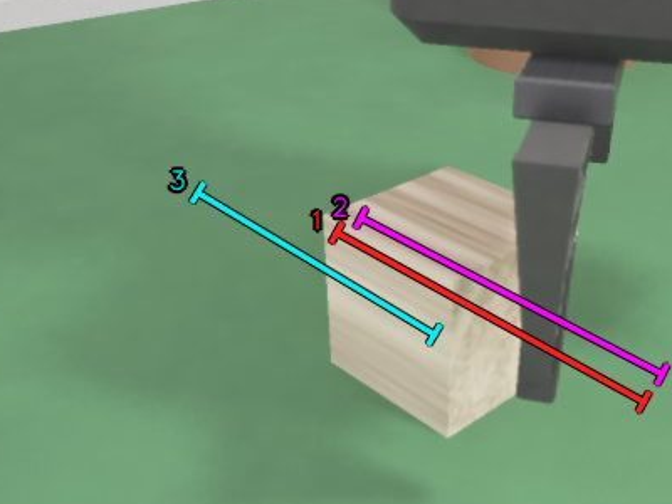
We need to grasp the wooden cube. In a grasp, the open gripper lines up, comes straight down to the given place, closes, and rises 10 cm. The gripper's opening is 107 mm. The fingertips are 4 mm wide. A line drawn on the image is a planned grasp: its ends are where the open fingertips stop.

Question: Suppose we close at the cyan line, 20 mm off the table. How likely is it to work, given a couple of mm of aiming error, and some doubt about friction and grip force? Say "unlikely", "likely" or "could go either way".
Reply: unlikely
